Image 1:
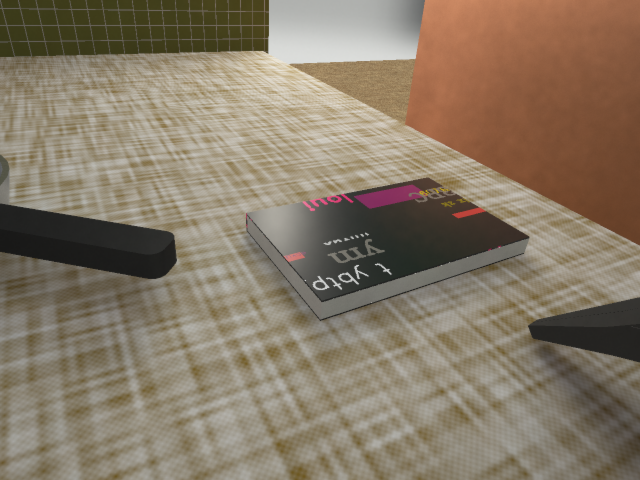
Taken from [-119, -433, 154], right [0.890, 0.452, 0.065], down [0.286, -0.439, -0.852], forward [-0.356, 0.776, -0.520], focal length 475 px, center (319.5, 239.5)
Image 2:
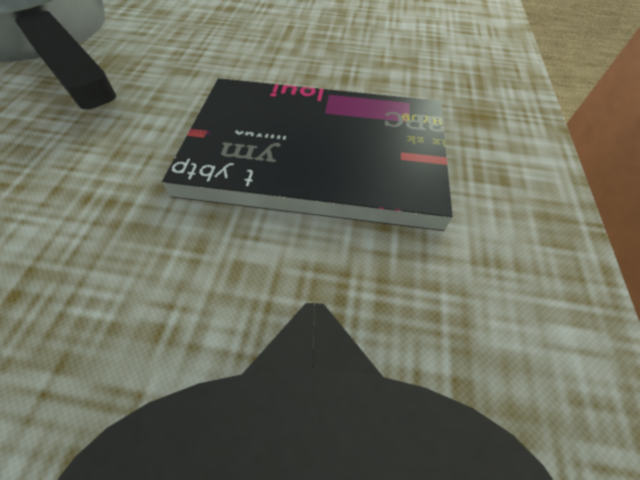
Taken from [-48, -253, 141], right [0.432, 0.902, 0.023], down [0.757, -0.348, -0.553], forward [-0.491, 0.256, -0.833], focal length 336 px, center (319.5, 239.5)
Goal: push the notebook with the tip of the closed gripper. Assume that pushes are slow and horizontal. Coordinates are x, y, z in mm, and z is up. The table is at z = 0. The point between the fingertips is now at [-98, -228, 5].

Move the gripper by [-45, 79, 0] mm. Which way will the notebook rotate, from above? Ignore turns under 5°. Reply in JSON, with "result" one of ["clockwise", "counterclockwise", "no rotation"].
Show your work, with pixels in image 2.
The push goes from [314, 308] to [408, 181].
In image 2, it goes mostly up.
The center of mass is at [316, 145].
The push's line passes right of the center of mass.
Pushing up, right of the center of mass, turns it counterclockwise.
Answer: {"result": "counterclockwise"}

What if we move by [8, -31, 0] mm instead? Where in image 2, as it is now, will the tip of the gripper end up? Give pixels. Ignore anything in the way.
[252, 357]

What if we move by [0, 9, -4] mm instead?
[332, 304]

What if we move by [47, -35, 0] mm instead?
[277, 471]

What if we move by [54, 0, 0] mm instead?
[379, 440]
